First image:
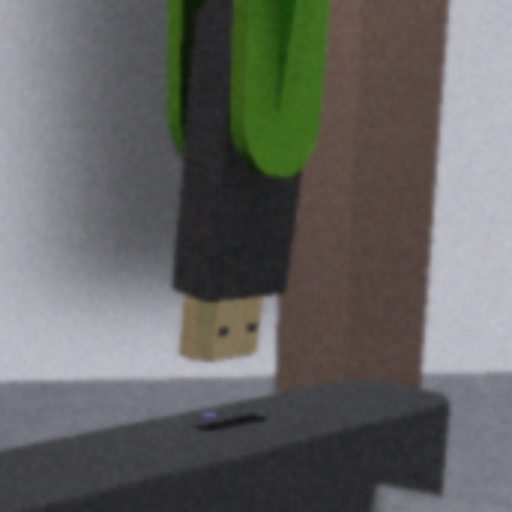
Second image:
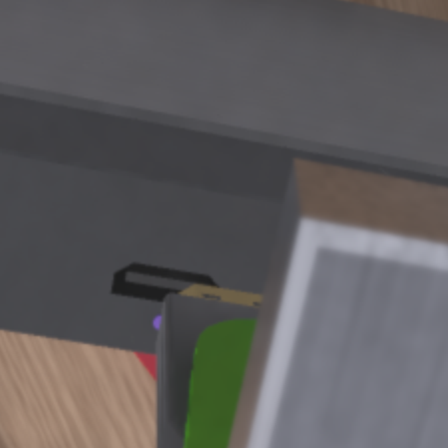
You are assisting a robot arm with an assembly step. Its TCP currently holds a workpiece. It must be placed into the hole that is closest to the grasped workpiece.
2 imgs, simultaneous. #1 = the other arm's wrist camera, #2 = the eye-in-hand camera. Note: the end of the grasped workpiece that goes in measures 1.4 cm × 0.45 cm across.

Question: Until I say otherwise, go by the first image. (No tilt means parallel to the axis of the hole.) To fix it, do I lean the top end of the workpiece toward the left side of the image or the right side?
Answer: Left side
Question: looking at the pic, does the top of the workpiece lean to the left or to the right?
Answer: right
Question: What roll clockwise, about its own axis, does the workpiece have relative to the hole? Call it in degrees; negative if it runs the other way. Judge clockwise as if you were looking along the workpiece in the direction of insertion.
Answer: -1
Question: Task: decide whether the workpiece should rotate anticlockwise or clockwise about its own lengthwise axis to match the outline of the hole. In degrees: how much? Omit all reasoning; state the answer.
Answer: 1° clockwise
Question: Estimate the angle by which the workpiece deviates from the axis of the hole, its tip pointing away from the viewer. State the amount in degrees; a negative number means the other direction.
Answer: 5
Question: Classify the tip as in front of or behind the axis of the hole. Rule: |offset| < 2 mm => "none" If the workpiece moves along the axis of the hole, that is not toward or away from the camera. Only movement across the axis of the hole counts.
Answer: in front
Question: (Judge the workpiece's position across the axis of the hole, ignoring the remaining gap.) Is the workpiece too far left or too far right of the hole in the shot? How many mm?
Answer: Left, 1.8 mm
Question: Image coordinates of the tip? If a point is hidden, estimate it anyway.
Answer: [222, 354]
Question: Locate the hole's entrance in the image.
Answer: [233, 423]
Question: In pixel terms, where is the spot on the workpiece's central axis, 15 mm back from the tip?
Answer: [234, 249]
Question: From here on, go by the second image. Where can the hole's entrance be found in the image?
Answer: [168, 285]
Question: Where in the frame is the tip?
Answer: [231, 307]
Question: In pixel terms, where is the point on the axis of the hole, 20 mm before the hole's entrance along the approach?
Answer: [166, 358]
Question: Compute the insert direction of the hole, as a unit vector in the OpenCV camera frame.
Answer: [-0.04, -0.43, 0.90]
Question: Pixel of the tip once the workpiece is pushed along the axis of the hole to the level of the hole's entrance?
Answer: [227, 267]
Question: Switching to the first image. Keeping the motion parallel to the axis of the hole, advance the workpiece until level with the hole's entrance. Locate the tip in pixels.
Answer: [221, 435]
